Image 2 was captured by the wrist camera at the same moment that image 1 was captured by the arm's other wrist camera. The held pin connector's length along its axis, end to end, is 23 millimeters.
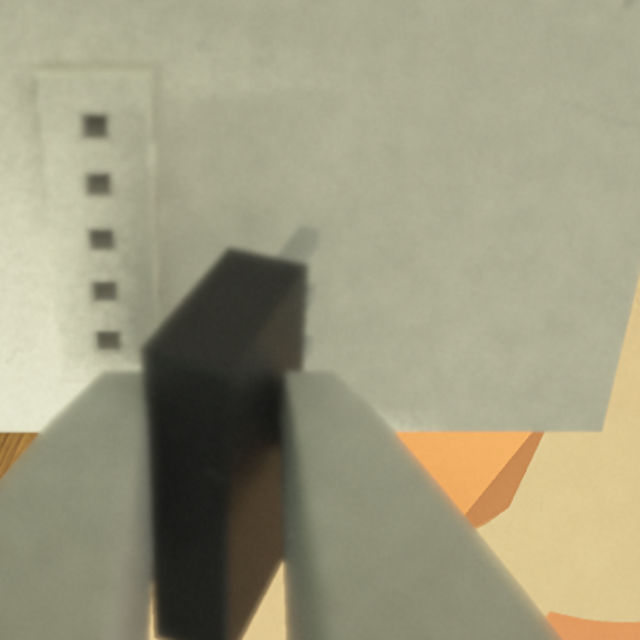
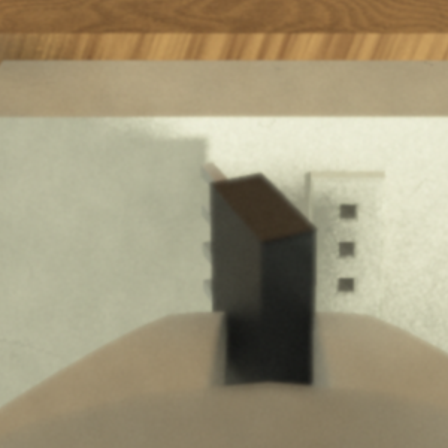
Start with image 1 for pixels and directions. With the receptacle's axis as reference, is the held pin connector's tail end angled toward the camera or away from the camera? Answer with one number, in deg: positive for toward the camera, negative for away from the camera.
-0.9
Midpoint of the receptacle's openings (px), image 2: x=346, y=286
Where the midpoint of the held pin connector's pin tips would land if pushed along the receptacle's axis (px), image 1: x=300, y=318
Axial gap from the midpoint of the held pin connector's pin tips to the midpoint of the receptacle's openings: 3.6 mm

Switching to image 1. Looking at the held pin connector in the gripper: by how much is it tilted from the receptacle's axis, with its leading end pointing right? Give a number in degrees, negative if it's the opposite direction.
23.8

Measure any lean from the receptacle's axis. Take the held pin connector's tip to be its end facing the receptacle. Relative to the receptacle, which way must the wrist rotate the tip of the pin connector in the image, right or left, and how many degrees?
Left, 23.8 degrees
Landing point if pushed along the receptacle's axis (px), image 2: x=210, y=231
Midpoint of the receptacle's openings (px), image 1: x=101, y=241

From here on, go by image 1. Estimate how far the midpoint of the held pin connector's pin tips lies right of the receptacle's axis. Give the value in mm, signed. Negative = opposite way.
17.0

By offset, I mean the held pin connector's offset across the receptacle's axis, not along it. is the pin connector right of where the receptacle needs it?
yes
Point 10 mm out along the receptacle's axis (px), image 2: x=352, y=333
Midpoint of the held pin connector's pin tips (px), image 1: x=303, y=341
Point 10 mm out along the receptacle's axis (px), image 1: x=89, y=307
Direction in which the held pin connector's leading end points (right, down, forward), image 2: [-0.40, -0.27, 0.88]
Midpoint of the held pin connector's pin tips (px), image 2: x=208, y=246
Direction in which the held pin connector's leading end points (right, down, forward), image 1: [0.40, -0.48, 0.78]
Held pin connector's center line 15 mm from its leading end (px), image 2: x=258, y=312

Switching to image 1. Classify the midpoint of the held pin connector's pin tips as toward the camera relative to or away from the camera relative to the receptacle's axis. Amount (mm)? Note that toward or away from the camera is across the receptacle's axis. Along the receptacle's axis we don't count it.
7.1 mm away
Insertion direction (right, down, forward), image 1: [0.00, -0.52, 0.85]
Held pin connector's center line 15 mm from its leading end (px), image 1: x=233, y=450

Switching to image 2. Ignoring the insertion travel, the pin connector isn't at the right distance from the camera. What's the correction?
Move it farther from the camera.

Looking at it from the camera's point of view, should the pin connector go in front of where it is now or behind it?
behind
